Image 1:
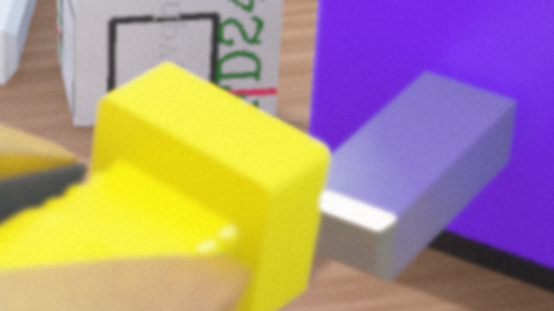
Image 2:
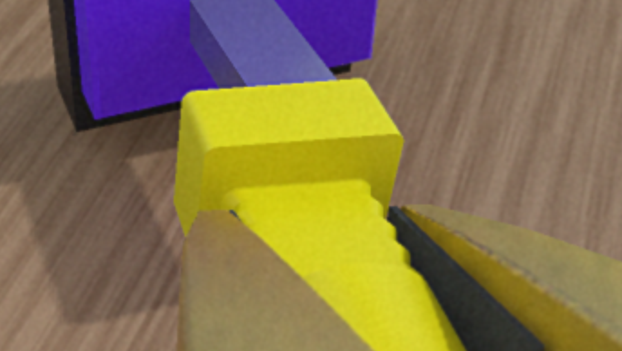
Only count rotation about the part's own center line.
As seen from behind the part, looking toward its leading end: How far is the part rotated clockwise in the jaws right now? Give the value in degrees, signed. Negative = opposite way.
-3.8

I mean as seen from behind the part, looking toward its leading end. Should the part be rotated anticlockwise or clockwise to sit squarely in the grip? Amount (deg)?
Clockwise, 3.8°

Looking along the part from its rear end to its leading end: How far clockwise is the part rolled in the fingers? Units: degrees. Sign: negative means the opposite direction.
-3.8
